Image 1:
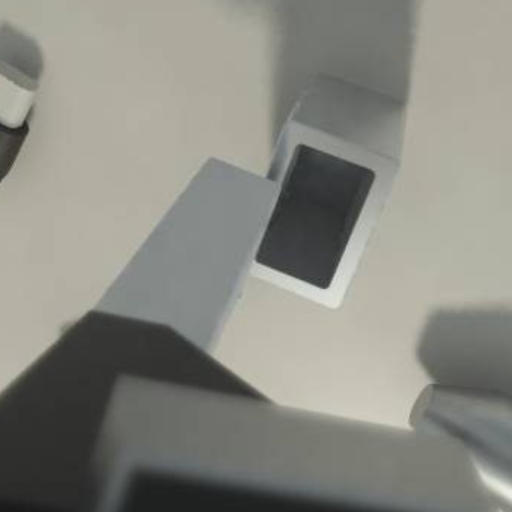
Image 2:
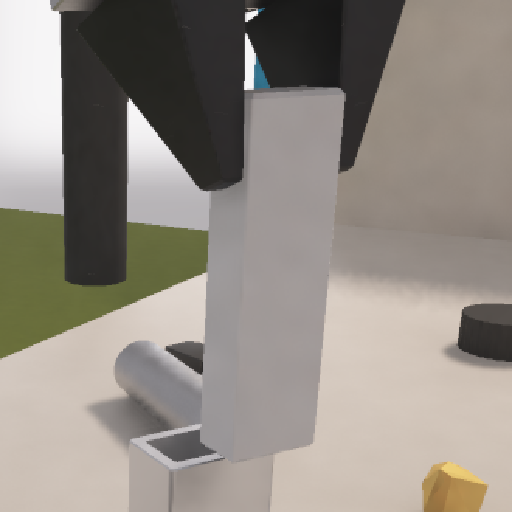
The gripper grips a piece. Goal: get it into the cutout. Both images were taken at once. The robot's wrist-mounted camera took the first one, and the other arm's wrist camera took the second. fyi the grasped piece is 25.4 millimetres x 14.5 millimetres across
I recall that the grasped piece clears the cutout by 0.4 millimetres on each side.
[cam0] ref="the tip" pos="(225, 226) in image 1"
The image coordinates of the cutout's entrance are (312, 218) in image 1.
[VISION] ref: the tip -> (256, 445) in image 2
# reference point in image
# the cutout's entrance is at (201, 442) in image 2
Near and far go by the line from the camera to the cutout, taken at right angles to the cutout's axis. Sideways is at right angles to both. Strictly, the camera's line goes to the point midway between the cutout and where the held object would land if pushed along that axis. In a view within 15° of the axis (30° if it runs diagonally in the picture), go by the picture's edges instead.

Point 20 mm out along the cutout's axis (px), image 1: (296, 263)
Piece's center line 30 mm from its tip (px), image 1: (183, 298)
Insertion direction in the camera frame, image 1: [0.30, -0.30, 0.90]
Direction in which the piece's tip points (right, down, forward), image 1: [0.30, -0.30, 0.90]
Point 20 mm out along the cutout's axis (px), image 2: (204, 371)
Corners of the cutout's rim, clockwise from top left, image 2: (144, 441), (224, 423), (258, 443), (175, 462)
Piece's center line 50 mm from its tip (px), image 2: (269, 252)
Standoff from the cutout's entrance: 3.3 mm
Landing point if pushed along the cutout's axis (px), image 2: (255, 457)
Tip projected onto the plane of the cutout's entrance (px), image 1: (229, 219)
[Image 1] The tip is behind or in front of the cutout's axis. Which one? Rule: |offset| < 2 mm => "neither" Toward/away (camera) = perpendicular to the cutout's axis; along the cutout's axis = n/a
Behind
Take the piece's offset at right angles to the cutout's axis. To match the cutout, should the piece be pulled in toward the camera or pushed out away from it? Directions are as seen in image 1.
Pulled in
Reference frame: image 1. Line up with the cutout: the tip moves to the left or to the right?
Right
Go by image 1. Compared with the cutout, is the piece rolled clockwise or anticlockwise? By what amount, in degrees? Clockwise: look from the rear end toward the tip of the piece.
Clockwise, 1°
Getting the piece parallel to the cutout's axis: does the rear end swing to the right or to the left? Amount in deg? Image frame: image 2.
0°
